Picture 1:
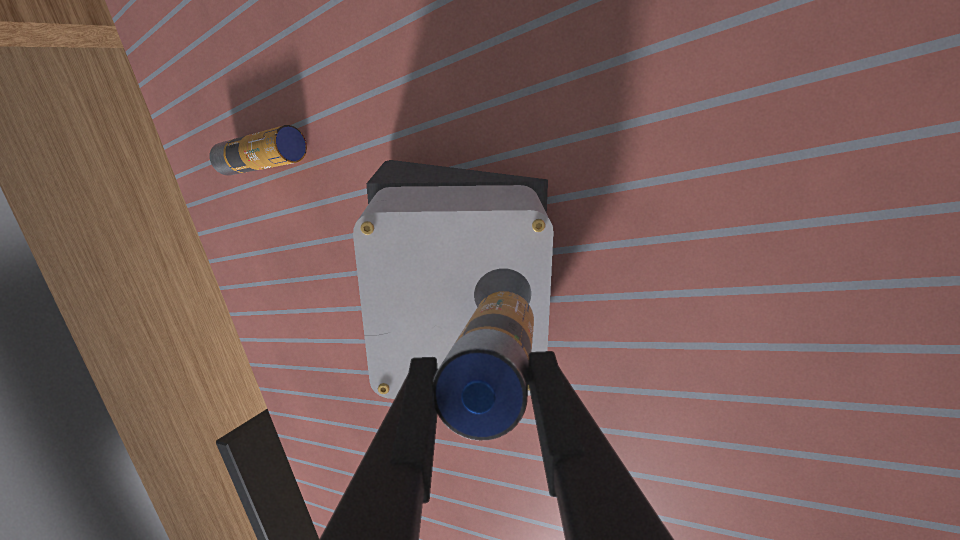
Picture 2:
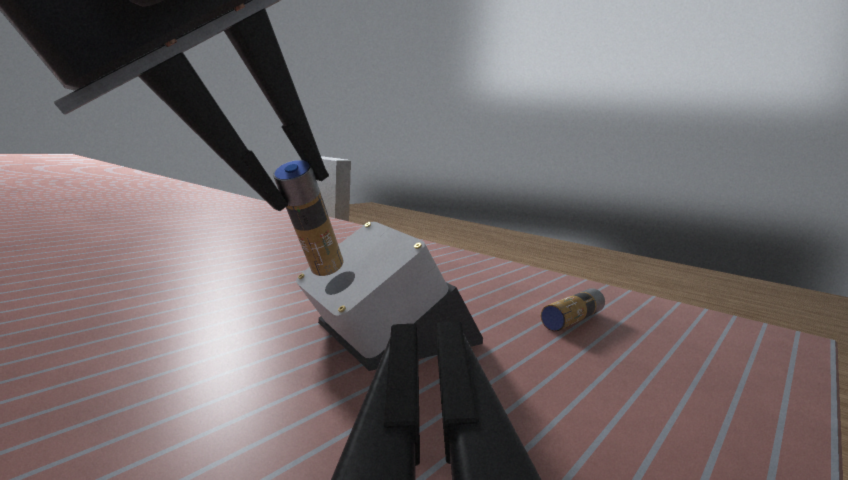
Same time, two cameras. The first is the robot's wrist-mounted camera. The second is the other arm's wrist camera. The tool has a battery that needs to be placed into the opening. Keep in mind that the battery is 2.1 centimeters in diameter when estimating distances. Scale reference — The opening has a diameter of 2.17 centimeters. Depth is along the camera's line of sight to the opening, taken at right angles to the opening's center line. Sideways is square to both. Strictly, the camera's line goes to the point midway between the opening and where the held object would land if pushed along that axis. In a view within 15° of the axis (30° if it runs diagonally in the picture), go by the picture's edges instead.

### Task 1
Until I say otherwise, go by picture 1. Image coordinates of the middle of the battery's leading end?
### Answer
[504, 320]
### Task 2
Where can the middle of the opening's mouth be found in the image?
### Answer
[502, 294]
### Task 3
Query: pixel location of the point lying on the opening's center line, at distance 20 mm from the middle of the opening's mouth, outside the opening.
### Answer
[506, 320]
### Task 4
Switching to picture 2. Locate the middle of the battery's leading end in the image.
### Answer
[327, 264]
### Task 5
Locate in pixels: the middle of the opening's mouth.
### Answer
[340, 282]
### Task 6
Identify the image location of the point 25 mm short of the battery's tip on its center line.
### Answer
[315, 234]
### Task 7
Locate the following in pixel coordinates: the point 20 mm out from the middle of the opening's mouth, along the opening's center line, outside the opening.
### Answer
[323, 259]
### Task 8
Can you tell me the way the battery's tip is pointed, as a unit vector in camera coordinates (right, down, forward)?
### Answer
[0.15, 0.76, 0.63]
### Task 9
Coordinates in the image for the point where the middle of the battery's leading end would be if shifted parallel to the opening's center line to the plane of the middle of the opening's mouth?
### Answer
[338, 281]
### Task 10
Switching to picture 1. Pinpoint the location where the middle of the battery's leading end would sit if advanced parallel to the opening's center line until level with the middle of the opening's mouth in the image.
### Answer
[501, 302]
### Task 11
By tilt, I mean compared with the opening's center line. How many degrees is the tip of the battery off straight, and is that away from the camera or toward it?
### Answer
16°, away from the camera
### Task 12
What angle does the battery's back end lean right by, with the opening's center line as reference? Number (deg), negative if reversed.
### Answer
-6
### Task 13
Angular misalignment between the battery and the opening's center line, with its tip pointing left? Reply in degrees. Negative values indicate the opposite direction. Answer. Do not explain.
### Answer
-6
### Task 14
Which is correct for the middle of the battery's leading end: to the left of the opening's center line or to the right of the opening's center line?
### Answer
left
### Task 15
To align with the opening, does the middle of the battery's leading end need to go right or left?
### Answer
right
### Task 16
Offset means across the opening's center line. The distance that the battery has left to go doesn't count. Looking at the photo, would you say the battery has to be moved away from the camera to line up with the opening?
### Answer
No
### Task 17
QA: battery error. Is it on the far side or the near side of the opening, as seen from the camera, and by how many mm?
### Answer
Far side, 3.2 mm
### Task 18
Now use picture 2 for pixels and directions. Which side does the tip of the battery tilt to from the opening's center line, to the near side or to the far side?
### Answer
far side
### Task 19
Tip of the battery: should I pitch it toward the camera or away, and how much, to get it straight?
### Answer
Toward, 14°
